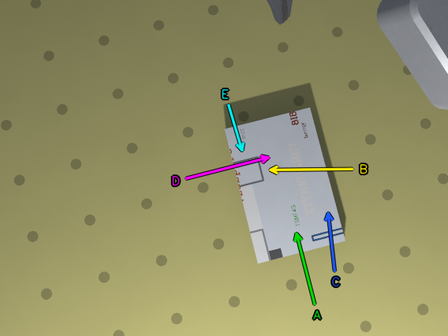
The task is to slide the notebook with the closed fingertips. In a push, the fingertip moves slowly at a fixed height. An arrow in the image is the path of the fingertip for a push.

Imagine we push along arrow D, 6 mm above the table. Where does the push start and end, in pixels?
From [186, 178] to [268, 157]

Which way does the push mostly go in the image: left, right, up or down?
right

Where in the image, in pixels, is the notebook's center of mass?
[284, 184]

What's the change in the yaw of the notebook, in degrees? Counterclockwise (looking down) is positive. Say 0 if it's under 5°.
-21
